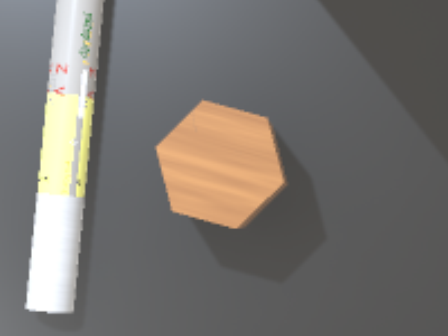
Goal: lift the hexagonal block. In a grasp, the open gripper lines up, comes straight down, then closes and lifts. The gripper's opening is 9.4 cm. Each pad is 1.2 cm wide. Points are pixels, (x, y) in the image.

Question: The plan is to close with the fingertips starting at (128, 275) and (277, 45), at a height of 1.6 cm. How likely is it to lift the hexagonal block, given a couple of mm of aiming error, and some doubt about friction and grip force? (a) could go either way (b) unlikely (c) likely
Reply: a
